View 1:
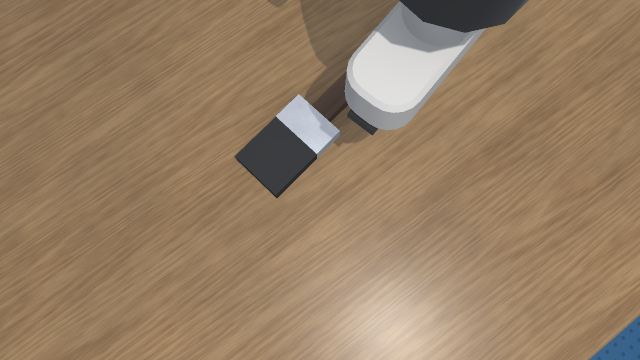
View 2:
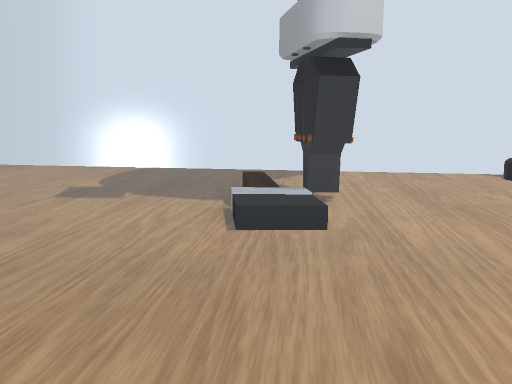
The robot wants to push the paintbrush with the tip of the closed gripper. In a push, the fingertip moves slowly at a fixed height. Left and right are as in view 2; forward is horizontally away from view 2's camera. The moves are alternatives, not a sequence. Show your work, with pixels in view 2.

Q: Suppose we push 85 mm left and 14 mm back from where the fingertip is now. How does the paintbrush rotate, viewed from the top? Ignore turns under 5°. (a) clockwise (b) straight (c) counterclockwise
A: Center of mass: (266, 196)
Path: (320, 191) to (198, 192)
Looking along the push, its line passes 40 mm right of the center of mass.
Pushing on the right turns it counterclockwise.
Answer: c

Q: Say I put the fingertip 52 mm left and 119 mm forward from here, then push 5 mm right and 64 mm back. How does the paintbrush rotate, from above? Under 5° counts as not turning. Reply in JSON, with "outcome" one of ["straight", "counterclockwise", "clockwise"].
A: Center of mass: (266, 196)
Path: (248, 175) to (253, 182)
The line of the push goes through the center of mass.
That leaves almost no lever to turn it.
Answer: {"outcome": "straight"}

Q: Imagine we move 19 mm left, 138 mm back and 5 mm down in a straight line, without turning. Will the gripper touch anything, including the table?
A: Path of the gripper's tip: (320, 191) to (313, 237)
Height above the table: 5 mm to -1 mm
After 45 mm, a finger hits the paintbrush at (304, 187).
Answer: Yes

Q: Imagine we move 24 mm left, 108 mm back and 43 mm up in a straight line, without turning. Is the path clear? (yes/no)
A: Path of the gripper's tip: (320, 191) to (299, 132)
Height above the table: 5 mm to 47 mm
Nothing is in the way.
Answer: yes

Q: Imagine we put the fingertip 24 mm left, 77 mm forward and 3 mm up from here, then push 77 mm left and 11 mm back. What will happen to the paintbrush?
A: Center of mass: (266, 196)
Path: (281, 177) to (188, 177)
Looking along the push, its line passes 120 mm right of the center of mass.
Pushing on the right turns it counterclockwise.
Answer: It slides, and turns counterclockwise by about 25° (seen from above).

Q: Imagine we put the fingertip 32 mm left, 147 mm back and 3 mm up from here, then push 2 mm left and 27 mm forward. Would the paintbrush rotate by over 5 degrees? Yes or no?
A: Center of mass: (266, 196)
Path: (287, 223) to (279, 213)
The line of the push goes through the center of mass.
That leaves almost no lever to turn it.
Answer: No
